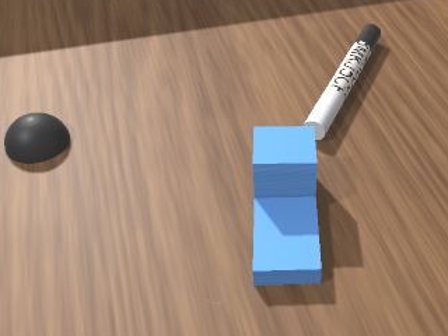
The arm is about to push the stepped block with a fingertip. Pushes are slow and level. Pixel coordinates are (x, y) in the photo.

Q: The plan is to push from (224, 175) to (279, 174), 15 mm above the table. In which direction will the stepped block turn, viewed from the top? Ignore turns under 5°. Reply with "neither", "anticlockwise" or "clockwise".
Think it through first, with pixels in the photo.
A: In the photo, it goes mostly right.
The center of mass is at (285, 191).
The push's line passes above the center of mass.
Pushing right, above the center of mass, turns it clockwise.
Answer: clockwise
